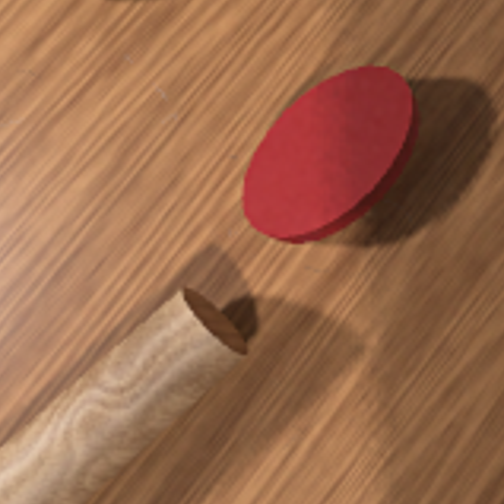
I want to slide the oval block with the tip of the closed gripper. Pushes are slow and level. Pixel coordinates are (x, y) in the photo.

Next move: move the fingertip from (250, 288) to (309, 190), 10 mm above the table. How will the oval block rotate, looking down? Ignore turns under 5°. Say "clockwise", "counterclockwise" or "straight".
straight
